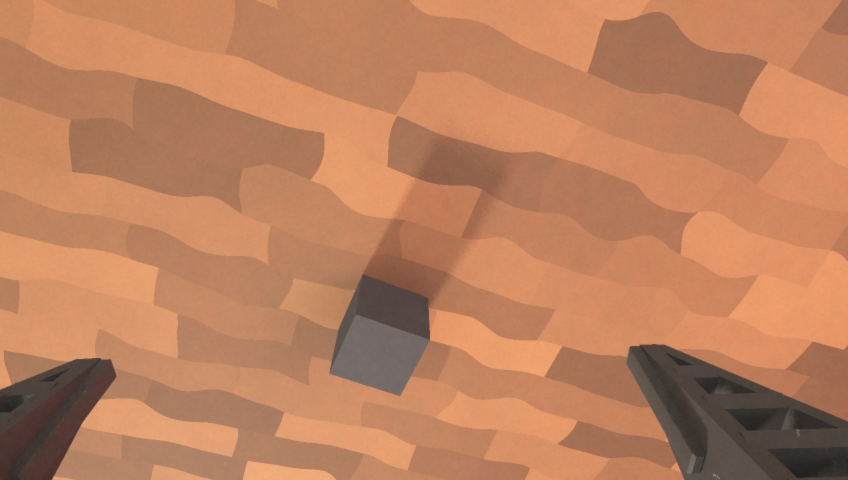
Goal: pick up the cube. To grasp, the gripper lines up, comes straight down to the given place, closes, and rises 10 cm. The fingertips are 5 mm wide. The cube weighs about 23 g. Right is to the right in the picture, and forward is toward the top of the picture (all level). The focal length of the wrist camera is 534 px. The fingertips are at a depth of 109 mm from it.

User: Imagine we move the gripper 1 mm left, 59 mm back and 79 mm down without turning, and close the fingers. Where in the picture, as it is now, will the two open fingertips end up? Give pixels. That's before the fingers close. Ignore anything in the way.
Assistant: [254, 353] and [524, 346]

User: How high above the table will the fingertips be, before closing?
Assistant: 24 mm

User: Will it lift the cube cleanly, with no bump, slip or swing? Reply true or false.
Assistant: true

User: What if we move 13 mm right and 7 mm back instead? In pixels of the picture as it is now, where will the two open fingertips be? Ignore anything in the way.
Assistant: [187, 393] and [683, 380]

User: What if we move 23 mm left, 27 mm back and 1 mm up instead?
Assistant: [38, 469] and [506, 457]
